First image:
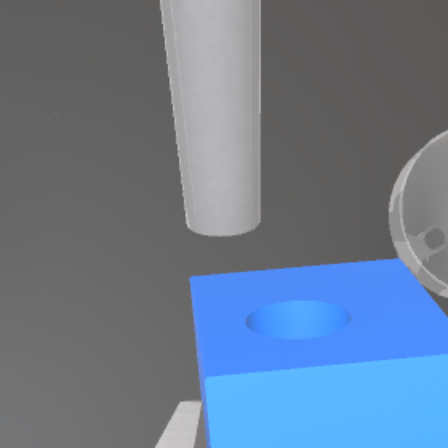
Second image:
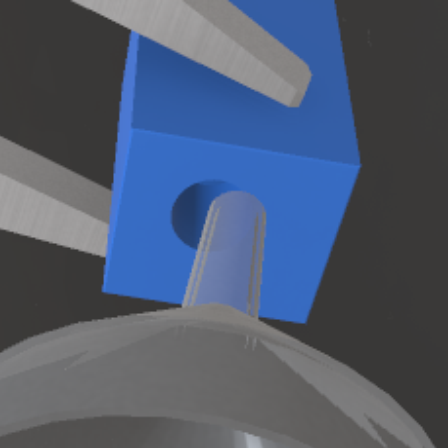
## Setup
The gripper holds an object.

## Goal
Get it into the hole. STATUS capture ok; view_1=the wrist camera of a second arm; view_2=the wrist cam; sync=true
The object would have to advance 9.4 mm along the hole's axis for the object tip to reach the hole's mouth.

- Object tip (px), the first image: (223, 222)
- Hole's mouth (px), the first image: (298, 318)
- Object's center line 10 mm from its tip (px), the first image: (216, 109)
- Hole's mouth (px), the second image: (211, 216)
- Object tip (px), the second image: (236, 216)
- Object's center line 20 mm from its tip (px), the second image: (217, 322)
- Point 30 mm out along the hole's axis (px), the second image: (212, 373)
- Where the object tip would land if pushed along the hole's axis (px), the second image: (235, 172)
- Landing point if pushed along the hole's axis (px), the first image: (230, 319)

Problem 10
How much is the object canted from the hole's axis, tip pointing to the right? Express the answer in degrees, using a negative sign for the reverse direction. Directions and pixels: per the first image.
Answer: -1

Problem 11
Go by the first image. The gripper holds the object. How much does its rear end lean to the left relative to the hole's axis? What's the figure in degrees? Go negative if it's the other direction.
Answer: -1

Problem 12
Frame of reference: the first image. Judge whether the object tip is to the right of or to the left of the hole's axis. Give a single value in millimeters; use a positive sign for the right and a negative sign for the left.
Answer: -6.5

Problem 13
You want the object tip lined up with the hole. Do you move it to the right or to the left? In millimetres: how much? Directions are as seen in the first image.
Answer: 6.5 mm right

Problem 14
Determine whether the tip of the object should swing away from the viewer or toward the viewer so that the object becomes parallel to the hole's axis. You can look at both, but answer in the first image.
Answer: Toward

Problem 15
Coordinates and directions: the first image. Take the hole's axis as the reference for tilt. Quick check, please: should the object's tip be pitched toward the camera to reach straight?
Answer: Yes

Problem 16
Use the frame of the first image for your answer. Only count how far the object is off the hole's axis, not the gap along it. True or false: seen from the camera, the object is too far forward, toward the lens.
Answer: False

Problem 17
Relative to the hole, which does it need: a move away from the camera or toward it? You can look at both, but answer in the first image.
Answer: toward
